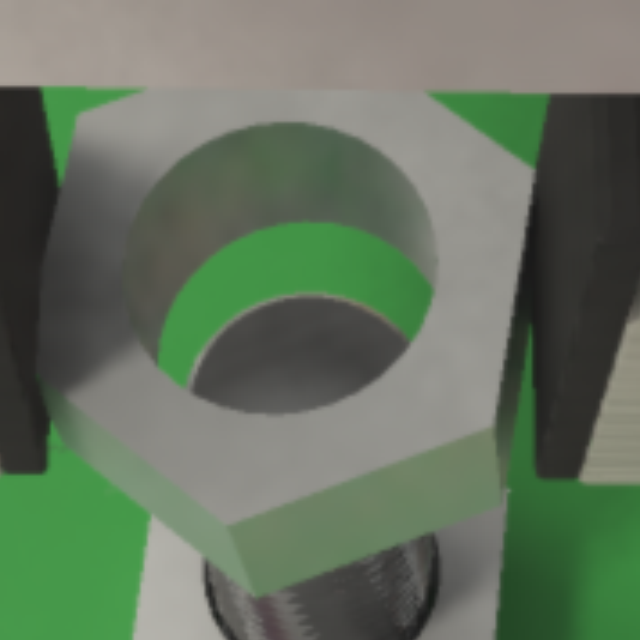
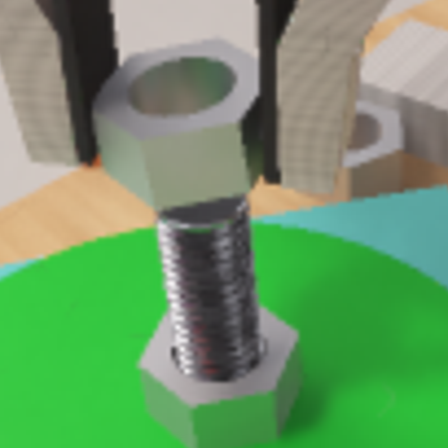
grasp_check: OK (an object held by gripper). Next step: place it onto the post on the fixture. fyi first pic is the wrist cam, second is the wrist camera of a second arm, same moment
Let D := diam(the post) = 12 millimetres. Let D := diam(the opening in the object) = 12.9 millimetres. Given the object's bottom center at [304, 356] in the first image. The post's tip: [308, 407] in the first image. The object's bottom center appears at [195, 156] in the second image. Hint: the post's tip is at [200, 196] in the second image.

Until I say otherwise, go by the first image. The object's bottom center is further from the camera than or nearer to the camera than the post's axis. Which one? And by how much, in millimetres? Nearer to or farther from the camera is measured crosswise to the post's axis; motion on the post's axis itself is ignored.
Further, 0.3 mm

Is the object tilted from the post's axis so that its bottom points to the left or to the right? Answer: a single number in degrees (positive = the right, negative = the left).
4

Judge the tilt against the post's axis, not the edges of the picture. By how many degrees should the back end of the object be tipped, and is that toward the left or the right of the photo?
4°, toward the right.
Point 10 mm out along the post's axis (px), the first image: [301, 329]
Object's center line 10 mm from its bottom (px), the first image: [279, 267]
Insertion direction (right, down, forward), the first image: [0.01, 0.41, 0.91]
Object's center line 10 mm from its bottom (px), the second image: [181, 87]
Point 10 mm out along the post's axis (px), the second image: [191, 131]
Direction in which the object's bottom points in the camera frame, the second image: [0.16, 0.65, 0.75]
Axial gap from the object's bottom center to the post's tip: 6.0 mm
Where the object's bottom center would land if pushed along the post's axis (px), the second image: [200, 195]
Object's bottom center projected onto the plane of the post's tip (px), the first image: [307, 402]
